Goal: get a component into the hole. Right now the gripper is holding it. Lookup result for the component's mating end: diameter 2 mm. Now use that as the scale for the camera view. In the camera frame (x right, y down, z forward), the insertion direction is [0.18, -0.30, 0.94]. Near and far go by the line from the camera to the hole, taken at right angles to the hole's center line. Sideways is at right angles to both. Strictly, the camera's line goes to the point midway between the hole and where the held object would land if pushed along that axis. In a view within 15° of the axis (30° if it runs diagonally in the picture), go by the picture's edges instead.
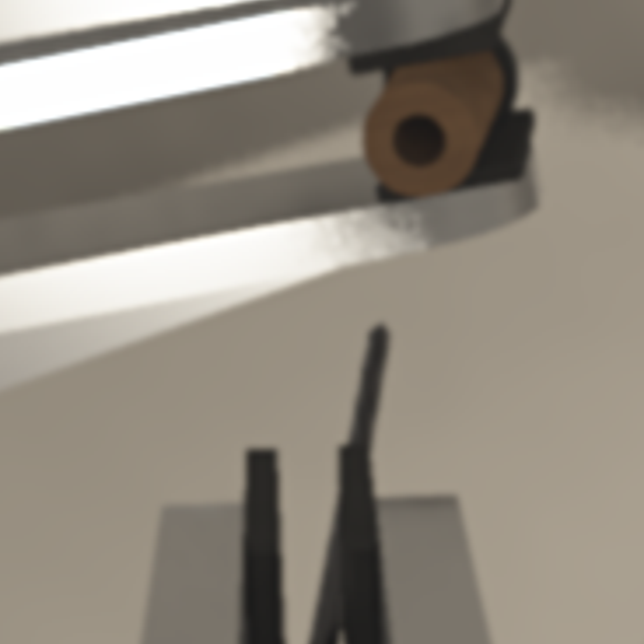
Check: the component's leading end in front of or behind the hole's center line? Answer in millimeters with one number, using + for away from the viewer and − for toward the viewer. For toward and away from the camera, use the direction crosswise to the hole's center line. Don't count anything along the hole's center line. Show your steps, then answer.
Tip at (381, 323), hole at (419, 140)
Gap along the axis ≈ 12.6 mm
Pushed straight in, it lands at (402, 279)
Its miss has a component of 131.5 px away from the viewer
Scale that way ≈ 10.49 px/mm
Offset = 131.5 / 10.49 = 12.5 mm
Final answer: +12.5
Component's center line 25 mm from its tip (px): (359, 445)
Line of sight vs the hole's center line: 16°
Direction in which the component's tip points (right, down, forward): [0.09, -0.35, 0.93]
